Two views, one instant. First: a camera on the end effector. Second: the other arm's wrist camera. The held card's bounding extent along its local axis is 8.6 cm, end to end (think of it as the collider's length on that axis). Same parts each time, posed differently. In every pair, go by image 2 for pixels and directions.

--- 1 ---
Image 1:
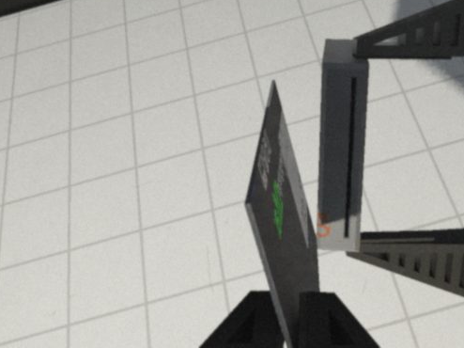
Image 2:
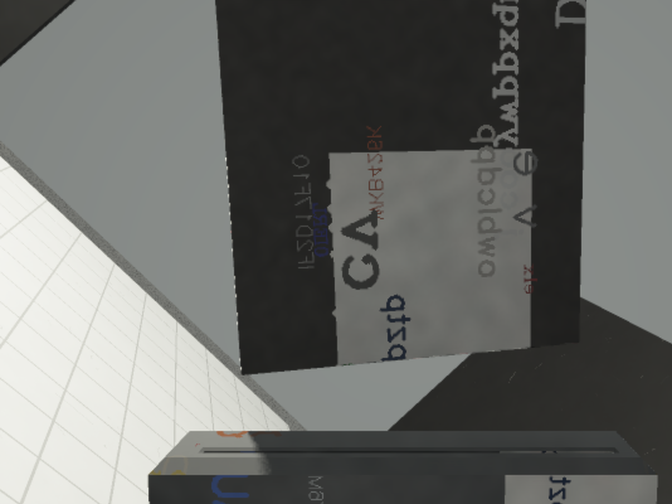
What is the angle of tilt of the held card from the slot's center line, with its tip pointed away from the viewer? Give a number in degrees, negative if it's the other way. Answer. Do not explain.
3.7

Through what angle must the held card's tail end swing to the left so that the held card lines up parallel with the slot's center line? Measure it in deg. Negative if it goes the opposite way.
-1.3

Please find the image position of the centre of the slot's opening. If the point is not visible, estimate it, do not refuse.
(408, 450)

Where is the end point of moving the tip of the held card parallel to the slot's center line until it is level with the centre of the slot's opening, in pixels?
(419, 414)

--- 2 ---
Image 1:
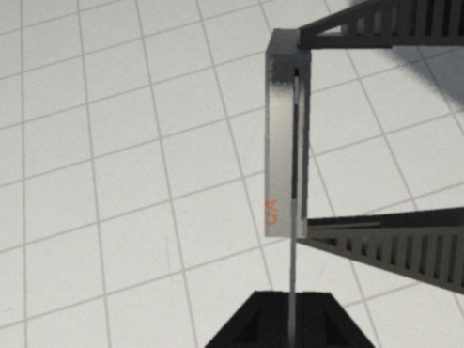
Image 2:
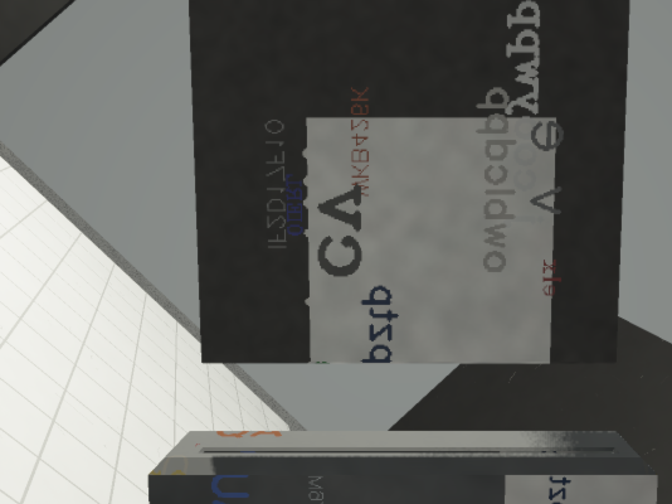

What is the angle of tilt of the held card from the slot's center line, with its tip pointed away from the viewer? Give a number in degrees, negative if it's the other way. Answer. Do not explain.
0.0

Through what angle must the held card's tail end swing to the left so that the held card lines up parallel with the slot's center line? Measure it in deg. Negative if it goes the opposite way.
0.0

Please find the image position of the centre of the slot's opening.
(408, 450)

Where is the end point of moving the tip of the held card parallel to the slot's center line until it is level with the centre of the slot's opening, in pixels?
(408, 450)
